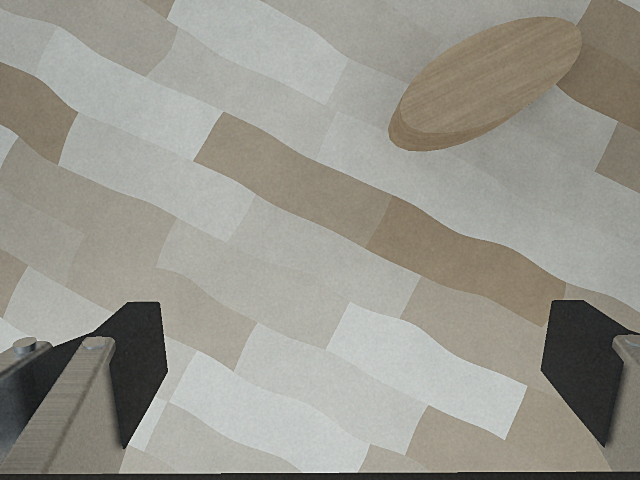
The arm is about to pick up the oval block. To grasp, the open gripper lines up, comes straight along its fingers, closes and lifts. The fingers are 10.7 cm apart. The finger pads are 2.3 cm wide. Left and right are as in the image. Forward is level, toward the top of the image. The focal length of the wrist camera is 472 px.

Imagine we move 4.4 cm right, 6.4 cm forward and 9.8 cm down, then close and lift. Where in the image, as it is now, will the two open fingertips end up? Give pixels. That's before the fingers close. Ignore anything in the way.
(319, 173) and (537, 173)

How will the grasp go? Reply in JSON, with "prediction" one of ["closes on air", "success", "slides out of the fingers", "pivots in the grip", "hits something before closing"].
{"prediction": "closes on air"}

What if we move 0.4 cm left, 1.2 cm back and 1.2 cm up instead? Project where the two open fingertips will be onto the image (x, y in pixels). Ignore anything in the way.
(131, 394) and (552, 392)

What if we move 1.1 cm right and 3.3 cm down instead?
(225, 322) and (531, 321)

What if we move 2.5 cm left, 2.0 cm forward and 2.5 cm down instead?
(116, 265) and (435, 264)

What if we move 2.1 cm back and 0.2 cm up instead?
(161, 415) and (550, 414)

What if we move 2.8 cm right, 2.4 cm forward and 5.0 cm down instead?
(279, 252) and (555, 251)

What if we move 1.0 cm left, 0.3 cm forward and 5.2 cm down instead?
(182, 307) and (456, 306)

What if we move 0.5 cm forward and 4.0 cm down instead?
(200, 305) and (493, 304)
